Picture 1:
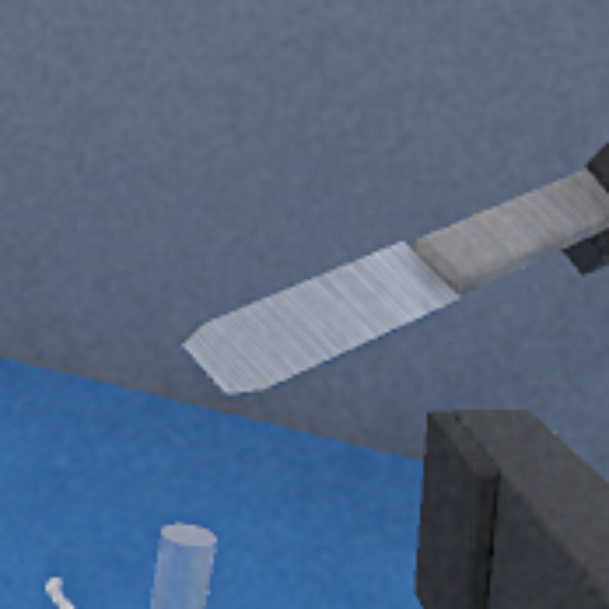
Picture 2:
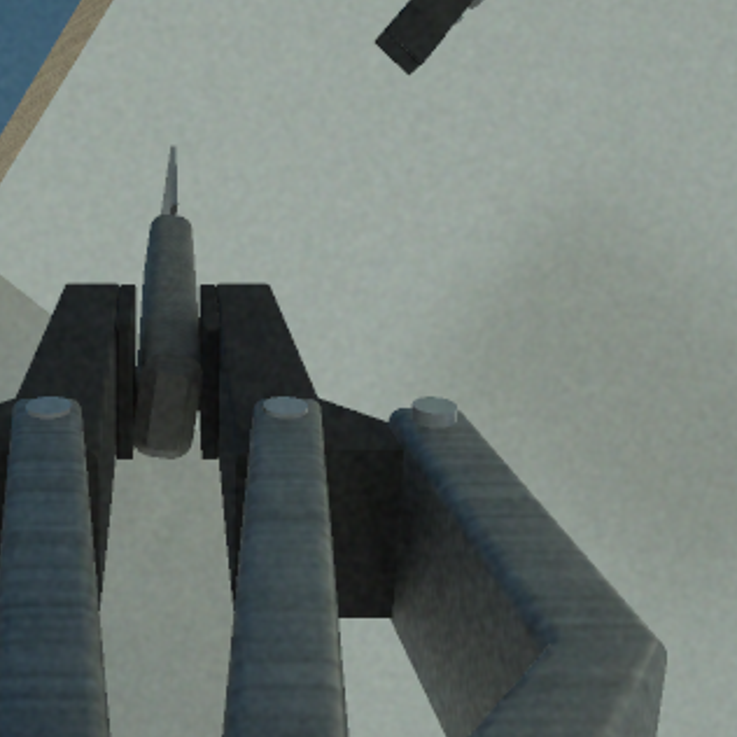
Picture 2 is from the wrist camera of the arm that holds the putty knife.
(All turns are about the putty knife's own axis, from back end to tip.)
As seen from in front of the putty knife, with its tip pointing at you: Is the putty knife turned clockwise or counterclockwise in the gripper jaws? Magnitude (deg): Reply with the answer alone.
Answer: Counterclockwise, 8.1°
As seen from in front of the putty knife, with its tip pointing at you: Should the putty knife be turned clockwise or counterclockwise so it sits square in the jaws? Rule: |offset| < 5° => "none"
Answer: Clockwise
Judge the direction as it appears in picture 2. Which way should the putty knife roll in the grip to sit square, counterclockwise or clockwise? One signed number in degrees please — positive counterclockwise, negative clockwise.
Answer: 8.1
